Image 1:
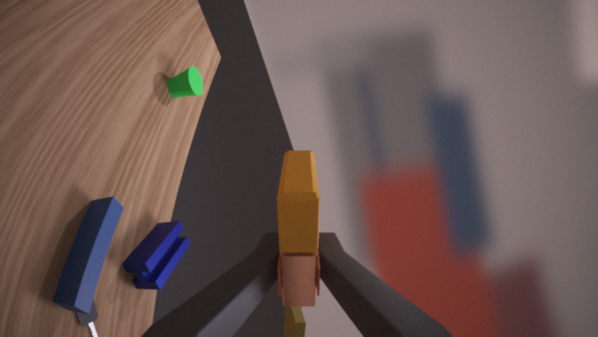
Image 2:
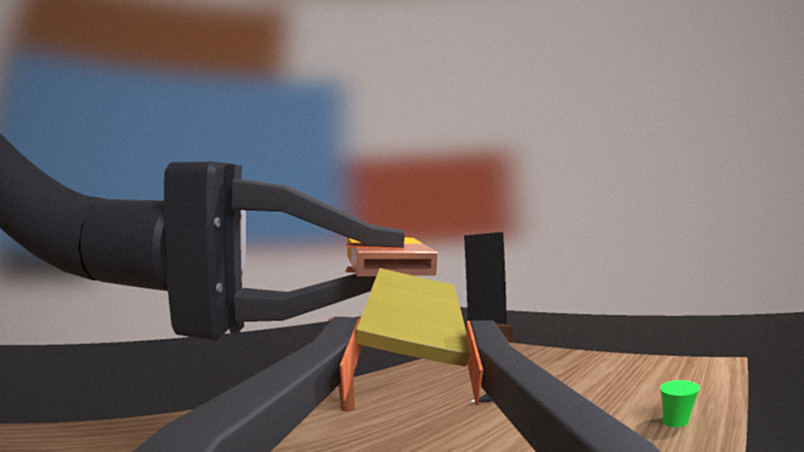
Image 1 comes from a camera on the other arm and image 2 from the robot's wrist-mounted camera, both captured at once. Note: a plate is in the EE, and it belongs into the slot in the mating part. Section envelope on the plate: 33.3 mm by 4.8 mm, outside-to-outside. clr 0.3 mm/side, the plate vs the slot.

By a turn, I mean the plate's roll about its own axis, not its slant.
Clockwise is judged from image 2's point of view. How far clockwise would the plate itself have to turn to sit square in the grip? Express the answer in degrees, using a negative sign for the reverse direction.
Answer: -12
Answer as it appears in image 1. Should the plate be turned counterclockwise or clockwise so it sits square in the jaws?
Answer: clockwise
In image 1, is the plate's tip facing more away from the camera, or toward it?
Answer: toward
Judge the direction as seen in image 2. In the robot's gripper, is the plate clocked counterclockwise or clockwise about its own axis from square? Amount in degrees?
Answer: 12° clockwise
